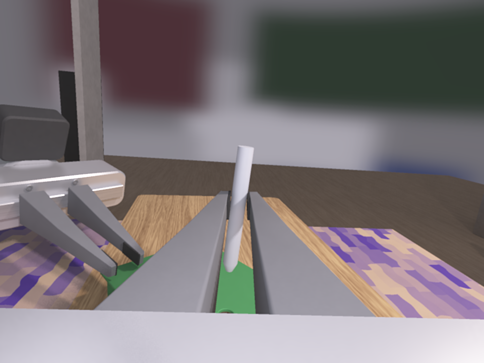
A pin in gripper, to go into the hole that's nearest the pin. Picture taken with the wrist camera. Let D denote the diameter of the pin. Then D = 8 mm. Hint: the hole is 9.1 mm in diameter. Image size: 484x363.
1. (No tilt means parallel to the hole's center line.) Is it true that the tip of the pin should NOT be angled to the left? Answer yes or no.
yes
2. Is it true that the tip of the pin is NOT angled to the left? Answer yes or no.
no
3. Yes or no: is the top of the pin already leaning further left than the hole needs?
no
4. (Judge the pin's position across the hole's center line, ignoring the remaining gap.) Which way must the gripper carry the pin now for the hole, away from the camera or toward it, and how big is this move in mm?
Toward the camera, 1.7 mm.
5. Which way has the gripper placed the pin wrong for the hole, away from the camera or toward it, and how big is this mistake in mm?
Away from the camera, 1.7 mm.
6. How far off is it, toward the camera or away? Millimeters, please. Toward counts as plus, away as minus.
-1.7 mm
